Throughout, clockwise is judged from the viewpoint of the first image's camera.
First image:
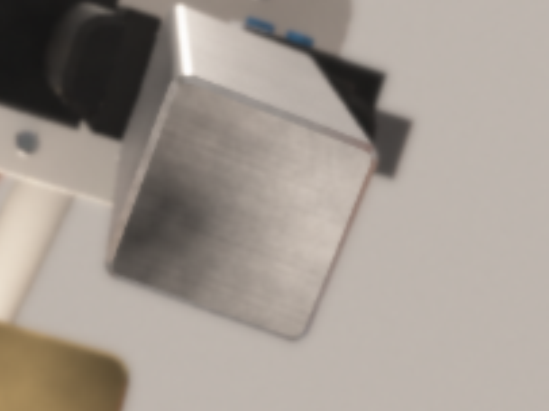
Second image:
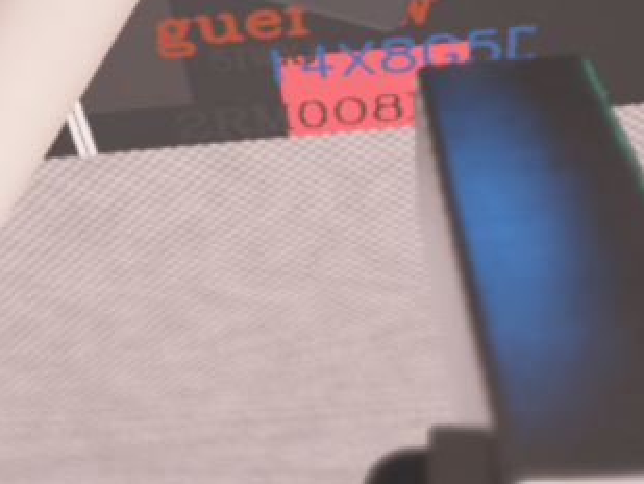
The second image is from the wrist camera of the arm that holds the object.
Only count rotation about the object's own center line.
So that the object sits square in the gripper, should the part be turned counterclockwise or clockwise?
Counterclockwise

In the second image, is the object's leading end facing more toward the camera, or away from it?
Away

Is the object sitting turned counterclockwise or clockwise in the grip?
Clockwise
